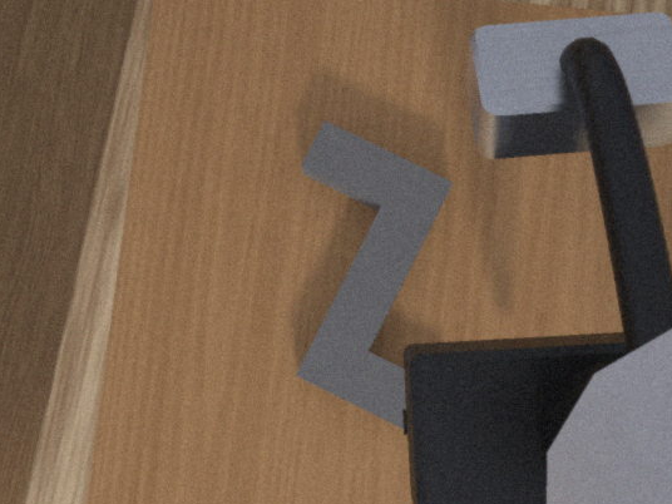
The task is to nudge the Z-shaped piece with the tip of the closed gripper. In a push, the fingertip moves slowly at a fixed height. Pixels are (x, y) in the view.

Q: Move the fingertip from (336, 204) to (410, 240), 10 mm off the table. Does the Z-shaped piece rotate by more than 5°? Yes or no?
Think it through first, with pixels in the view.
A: In the view, it goes mostly right.
The center of mass is at (374, 280).
The push's line passes above the center of mass.
Pushing right, above the center of mass, turns it clockwise.
Answer: Yes
